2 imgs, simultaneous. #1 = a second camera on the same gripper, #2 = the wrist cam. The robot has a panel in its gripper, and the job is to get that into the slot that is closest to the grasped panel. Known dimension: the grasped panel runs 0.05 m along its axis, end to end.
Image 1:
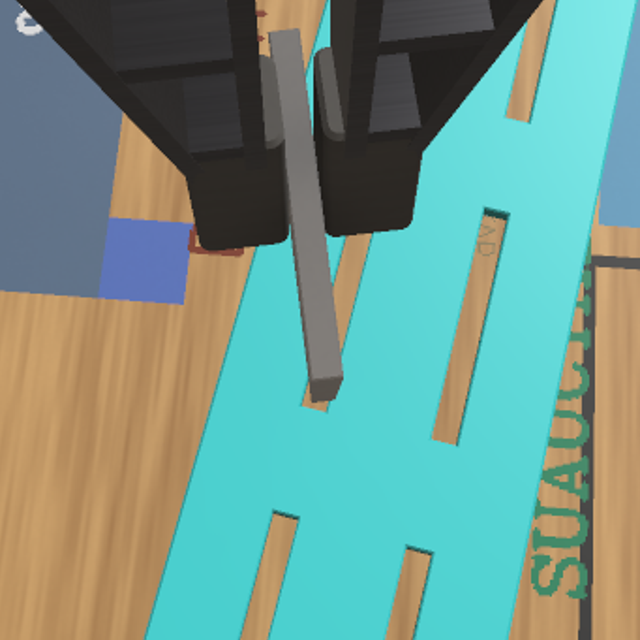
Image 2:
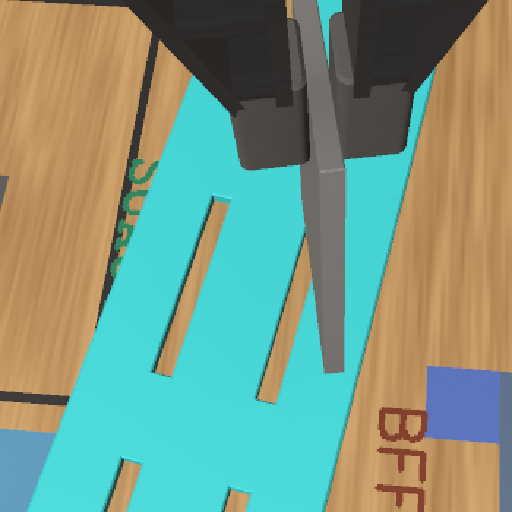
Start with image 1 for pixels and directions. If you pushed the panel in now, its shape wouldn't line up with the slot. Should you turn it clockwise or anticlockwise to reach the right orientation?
Turn it clockwise.
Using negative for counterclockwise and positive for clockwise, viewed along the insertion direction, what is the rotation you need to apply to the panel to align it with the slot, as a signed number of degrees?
+21.5°
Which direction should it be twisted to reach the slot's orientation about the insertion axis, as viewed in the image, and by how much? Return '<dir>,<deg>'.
clockwise,21.5
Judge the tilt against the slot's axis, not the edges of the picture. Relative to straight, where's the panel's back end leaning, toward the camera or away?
It's leaning toward the camera.
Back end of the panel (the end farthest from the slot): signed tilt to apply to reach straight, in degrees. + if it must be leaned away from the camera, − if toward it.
10.0°
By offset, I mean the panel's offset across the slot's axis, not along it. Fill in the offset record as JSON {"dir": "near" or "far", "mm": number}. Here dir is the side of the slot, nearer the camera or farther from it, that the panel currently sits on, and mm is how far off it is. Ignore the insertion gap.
{"dir": "near", "mm": 0.8}
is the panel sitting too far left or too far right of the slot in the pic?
too far left
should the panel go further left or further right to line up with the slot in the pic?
further right
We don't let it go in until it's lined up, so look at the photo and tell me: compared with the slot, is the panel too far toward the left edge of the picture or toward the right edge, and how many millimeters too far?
Toward the left edge, 5.0 mm
